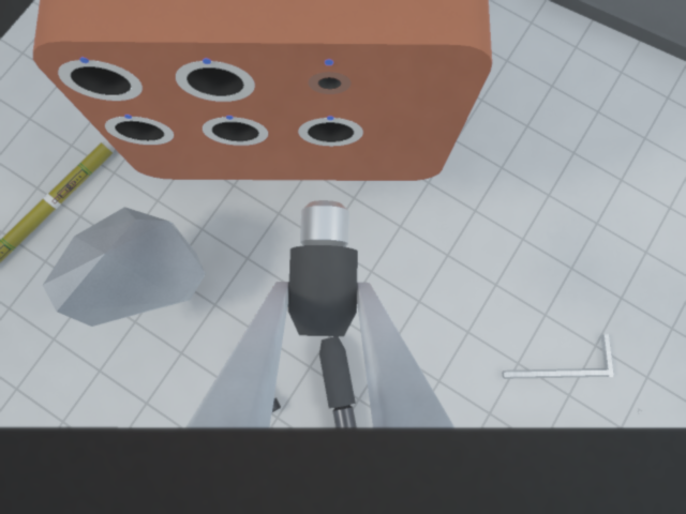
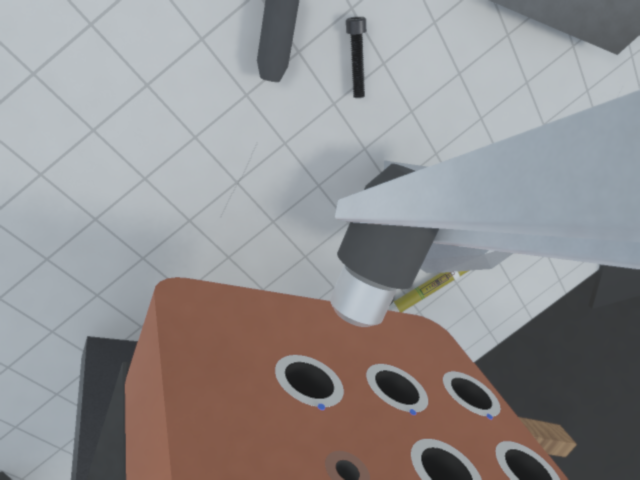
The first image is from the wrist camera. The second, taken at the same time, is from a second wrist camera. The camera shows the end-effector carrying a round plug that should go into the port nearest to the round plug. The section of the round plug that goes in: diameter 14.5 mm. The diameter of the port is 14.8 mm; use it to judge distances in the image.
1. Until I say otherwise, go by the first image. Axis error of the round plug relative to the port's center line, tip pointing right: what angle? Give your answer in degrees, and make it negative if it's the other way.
1
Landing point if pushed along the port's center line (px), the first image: (326, 128)
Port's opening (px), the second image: (309, 379)
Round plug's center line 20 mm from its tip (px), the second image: (384, 246)
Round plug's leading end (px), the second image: (352, 315)
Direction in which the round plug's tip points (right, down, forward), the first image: [0.02, -0.99, 0.14]
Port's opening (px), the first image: (330, 132)
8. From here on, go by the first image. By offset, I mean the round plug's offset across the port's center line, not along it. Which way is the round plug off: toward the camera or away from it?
Toward the camera, 3.0 mm.
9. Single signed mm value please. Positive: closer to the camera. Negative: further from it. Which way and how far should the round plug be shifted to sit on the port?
-3.0
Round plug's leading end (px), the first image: (325, 204)
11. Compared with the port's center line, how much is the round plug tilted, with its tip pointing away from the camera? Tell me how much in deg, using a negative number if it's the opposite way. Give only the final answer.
-5
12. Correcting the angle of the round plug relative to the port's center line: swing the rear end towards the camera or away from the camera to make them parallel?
Towards
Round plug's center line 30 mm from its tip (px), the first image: (322, 304)
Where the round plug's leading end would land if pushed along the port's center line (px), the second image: (317, 387)
